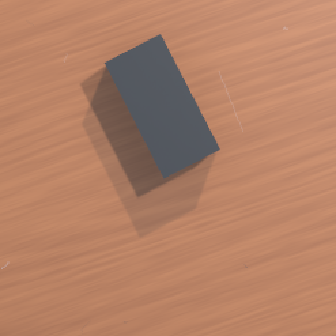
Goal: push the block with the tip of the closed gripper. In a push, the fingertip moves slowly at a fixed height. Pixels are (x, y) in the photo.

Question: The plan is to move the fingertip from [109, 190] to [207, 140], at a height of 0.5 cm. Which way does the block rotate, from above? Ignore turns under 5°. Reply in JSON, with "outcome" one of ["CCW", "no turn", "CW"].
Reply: {"outcome": "CCW"}
